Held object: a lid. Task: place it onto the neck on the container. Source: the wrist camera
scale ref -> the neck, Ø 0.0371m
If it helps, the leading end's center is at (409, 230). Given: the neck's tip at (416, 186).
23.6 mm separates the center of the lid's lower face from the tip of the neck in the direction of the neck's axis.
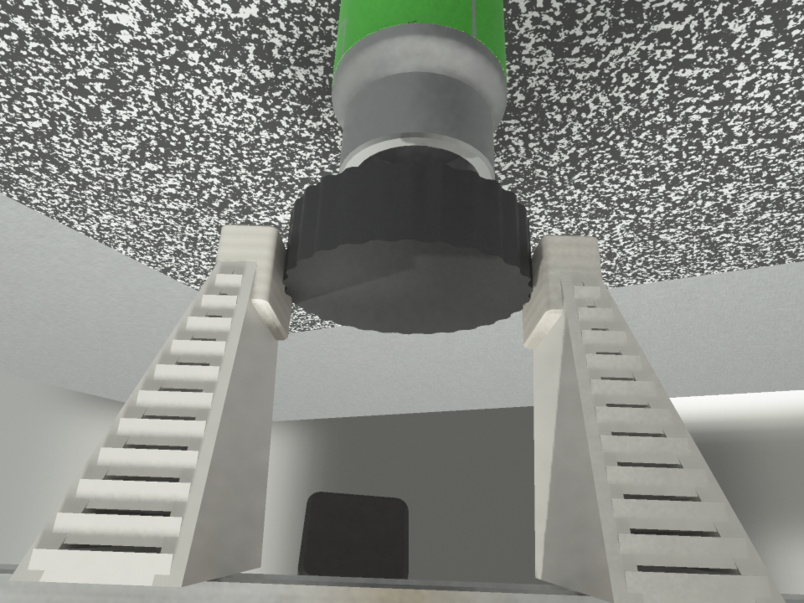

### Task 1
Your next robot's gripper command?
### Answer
Shift the lid 1.2 mm to the right and 20.2 mm away from the viewer. Then guide it straight on.
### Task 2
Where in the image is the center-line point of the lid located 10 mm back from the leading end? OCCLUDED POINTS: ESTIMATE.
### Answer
(407, 279)
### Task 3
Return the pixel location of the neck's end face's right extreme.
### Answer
(490, 188)
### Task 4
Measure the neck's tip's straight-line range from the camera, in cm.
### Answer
13.5 cm
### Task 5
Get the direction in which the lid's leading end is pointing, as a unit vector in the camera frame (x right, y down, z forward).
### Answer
[0.03, -0.93, 0.36]
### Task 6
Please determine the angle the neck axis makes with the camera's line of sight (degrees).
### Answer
56°
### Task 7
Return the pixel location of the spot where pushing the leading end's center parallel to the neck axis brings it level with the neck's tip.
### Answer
(412, 129)
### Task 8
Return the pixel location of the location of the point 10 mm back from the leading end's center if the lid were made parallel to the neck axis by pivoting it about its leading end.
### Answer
(407, 279)
